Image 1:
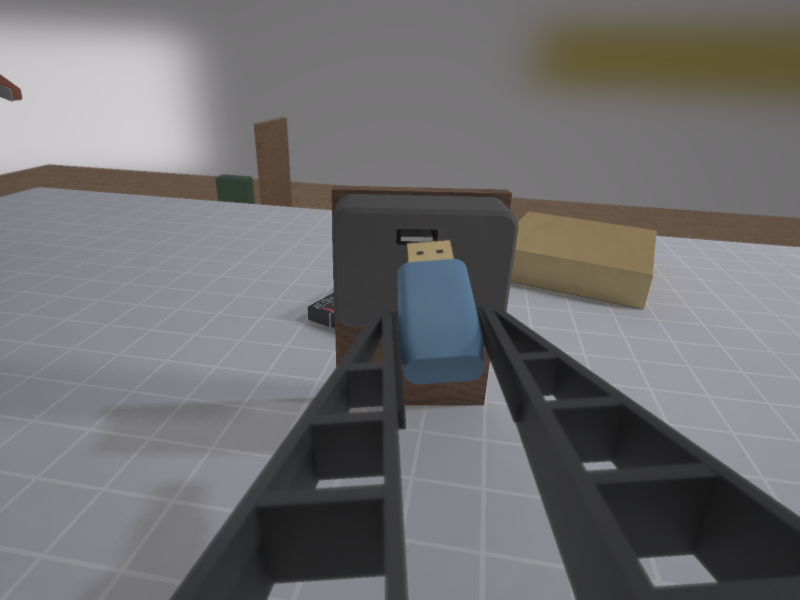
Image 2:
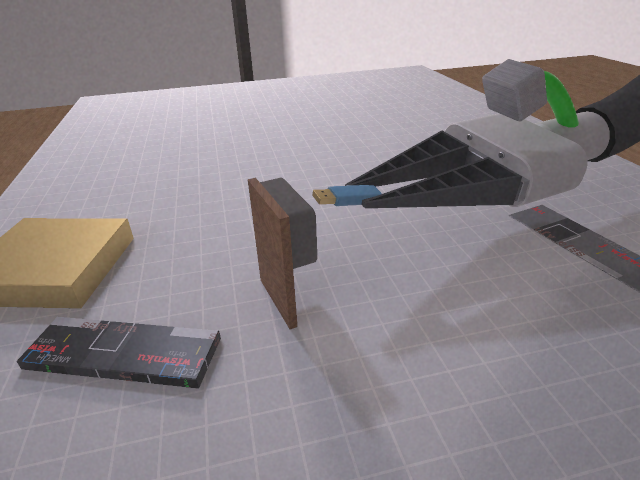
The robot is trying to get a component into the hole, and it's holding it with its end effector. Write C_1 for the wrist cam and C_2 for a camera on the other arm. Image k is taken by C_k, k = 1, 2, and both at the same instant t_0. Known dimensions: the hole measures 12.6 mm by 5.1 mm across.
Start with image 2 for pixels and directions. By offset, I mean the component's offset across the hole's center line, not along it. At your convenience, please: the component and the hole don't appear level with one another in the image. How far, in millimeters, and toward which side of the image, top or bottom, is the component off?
Toward the top, 2.0 mm
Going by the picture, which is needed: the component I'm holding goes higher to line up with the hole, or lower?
lower
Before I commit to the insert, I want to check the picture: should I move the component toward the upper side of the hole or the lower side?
Move it toward the lower side in the picture.
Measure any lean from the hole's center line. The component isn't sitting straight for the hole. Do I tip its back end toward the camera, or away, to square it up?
Toward
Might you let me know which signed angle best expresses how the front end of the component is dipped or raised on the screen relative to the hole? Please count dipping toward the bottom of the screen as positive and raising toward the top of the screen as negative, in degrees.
-10.2°
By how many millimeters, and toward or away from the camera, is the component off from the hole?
1.6 mm away from the camera.
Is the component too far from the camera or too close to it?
Too far from the camera, by 1.6 mm.
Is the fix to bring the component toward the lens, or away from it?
Toward the lens, 1.6 mm.
